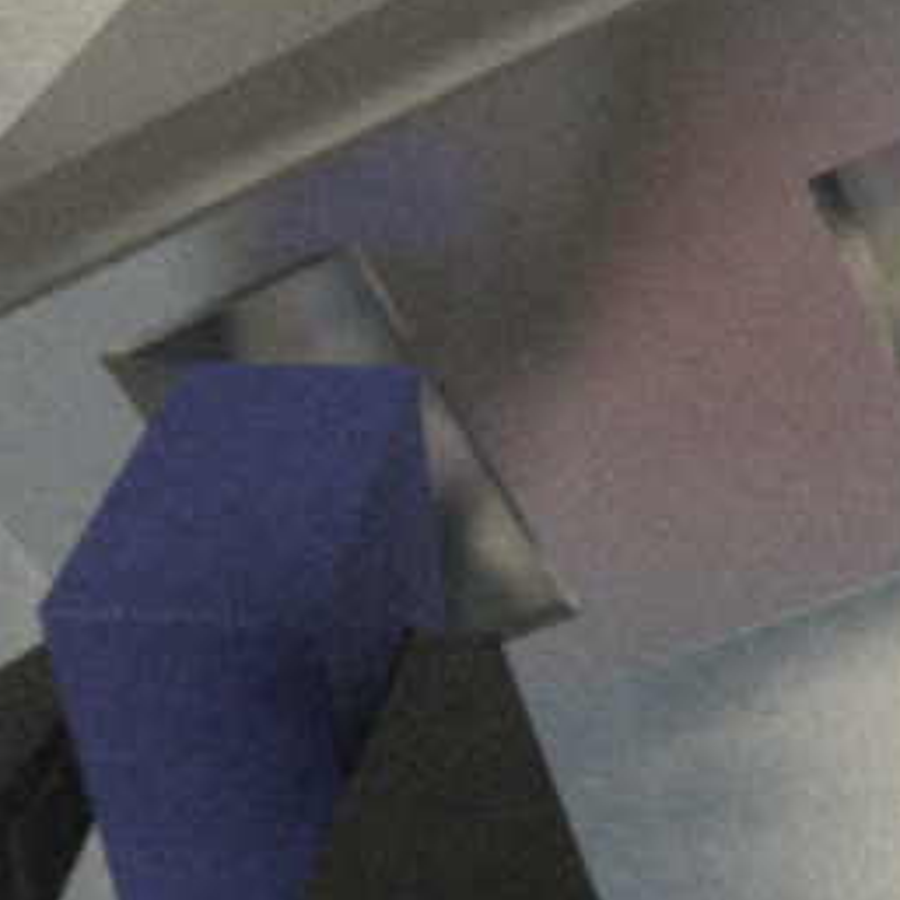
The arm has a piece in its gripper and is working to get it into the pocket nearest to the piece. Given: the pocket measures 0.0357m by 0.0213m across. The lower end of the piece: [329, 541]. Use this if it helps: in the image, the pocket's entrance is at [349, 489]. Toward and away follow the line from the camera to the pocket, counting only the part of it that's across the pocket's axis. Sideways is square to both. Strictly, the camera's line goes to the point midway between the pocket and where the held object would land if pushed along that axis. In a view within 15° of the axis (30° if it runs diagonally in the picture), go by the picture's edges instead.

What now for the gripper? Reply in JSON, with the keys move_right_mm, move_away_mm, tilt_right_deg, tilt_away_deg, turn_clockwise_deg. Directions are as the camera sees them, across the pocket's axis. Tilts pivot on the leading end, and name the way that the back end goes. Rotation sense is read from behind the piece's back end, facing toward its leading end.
{"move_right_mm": 0.1, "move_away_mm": 1.0, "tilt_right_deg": 2, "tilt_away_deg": -2, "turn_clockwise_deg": -25}

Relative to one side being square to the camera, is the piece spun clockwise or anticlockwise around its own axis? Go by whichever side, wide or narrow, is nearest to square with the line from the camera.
anticlockwise
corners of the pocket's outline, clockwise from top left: [119, 361], [345, 258], [561, 607], [351, 686]
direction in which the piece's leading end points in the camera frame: [0.09, -0.59, 0.81]
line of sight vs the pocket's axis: 34°

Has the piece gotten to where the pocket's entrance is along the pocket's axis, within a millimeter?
no
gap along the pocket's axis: 0.009 m
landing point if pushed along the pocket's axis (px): [351, 479]
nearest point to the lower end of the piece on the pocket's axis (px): [326, 551]
